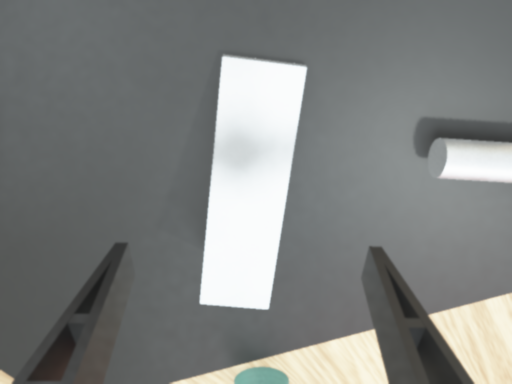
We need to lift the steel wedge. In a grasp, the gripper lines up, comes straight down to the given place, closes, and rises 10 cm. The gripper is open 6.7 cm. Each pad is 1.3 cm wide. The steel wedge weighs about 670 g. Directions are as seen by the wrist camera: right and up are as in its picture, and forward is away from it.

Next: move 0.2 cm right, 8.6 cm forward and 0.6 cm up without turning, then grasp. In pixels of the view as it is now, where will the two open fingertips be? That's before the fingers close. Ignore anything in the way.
[187, 219] and [321, 221]

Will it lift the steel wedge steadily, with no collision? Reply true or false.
true

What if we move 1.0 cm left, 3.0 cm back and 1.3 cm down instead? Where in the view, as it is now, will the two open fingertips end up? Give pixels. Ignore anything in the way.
[40, 345] and [354, 349]

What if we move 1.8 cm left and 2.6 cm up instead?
[68, 168] and [302, 173]
